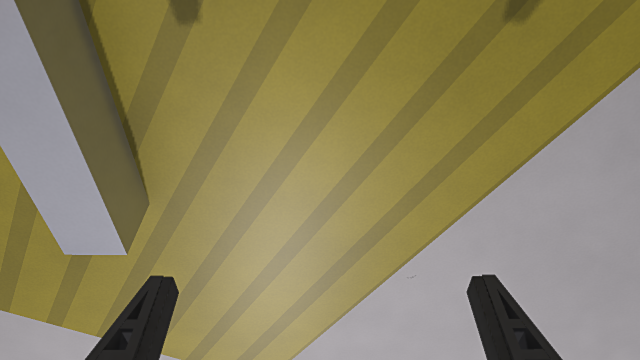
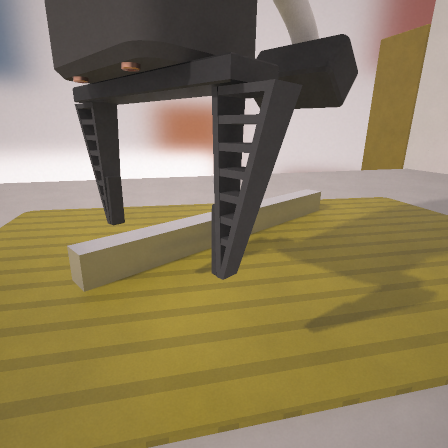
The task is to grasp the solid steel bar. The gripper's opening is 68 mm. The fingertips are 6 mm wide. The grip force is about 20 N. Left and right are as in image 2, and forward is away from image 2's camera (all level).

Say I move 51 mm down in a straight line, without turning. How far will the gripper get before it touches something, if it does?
About 41 mm
